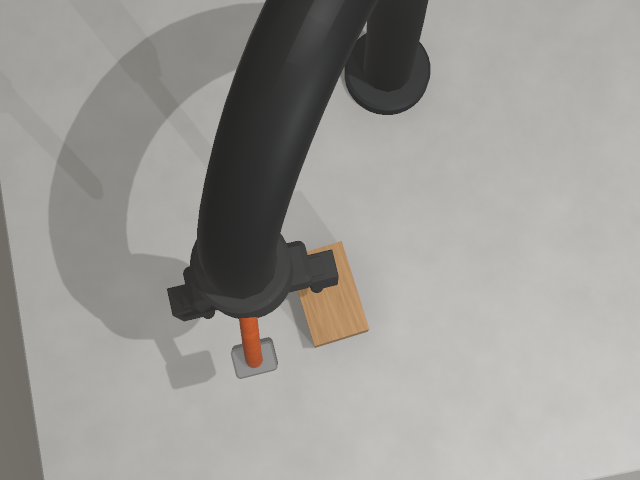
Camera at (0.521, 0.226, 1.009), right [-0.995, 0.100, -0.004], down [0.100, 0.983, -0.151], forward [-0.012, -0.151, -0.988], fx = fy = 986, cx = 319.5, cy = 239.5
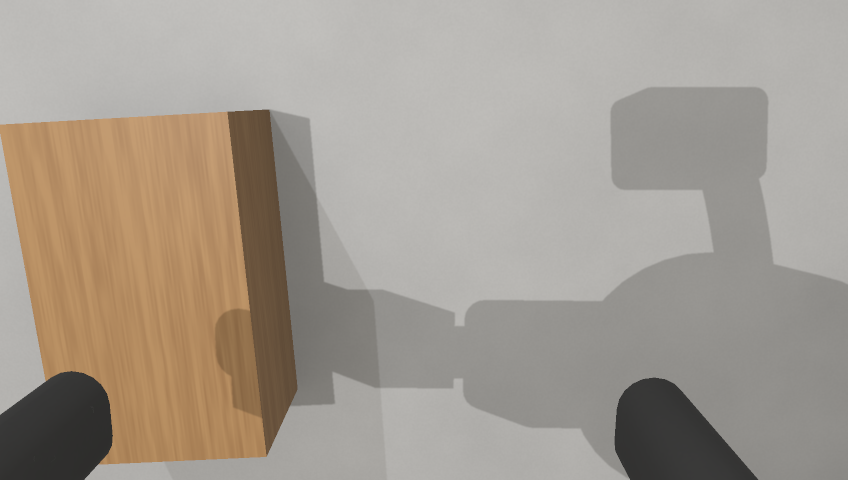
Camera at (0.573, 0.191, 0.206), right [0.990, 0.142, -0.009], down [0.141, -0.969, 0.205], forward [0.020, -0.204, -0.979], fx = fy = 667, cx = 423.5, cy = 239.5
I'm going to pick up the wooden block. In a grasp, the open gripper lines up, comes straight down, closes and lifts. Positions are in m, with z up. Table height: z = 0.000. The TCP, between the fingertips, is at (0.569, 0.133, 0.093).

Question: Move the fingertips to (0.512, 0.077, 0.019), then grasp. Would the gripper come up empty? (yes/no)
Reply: yes

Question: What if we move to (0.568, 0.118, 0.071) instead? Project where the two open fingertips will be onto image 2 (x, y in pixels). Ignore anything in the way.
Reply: (153, 430) and (566, 435)

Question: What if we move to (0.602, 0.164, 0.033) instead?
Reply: (351, 221) and (698, 224)

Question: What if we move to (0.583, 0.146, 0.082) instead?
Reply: (219, 340) and (680, 345)

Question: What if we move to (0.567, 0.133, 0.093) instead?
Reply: (106, 413) and (603, 419)
